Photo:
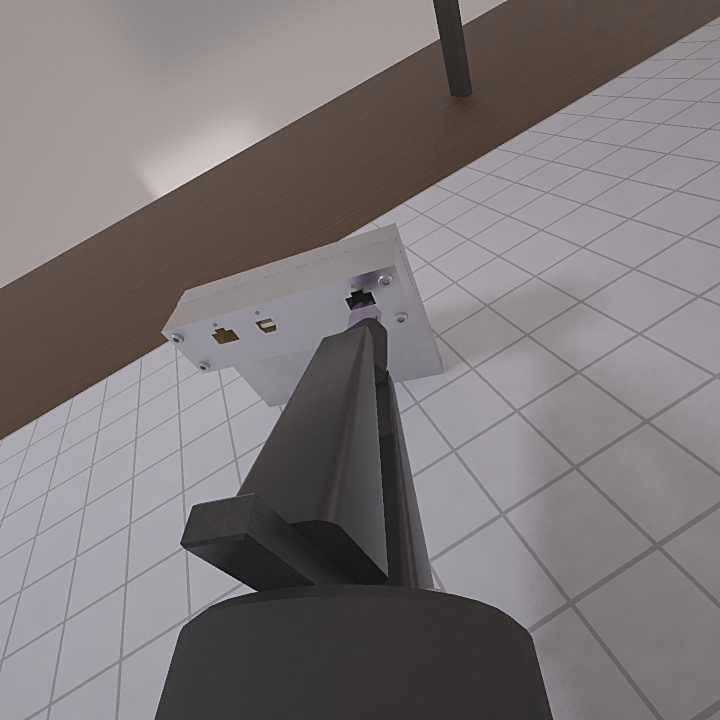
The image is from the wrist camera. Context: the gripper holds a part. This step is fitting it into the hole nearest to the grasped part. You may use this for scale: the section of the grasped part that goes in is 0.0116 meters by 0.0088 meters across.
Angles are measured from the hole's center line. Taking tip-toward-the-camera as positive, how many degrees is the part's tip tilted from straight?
-7 degrees
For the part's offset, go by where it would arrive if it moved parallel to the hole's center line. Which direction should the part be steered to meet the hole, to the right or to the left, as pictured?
It should be steered to the left.
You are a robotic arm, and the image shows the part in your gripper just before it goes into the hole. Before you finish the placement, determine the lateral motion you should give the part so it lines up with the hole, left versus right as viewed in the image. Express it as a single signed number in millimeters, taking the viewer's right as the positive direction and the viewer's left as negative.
-2.4 mm
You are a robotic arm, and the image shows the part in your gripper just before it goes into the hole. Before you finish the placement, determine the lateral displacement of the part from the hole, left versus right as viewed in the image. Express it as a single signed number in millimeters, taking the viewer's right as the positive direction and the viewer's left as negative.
+2.4 mm
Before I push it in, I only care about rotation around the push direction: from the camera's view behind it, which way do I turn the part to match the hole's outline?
Clockwise
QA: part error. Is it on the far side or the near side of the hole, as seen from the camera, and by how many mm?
Near side, 1.2 mm
